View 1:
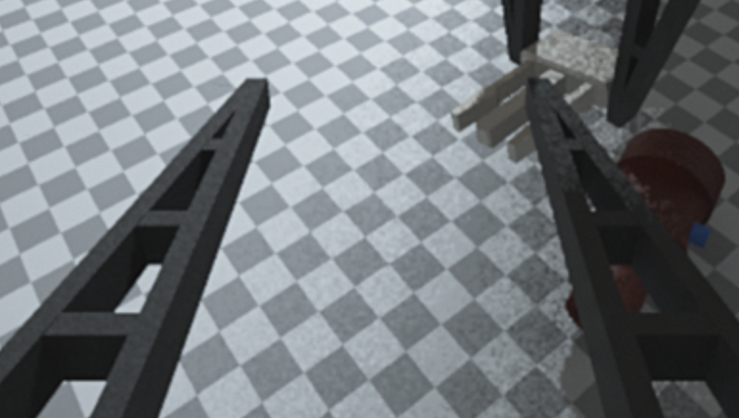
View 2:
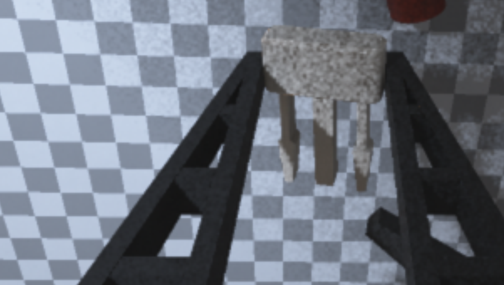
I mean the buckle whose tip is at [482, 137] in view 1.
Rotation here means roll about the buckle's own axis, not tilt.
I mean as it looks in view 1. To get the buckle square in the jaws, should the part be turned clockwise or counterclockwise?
Clockwise
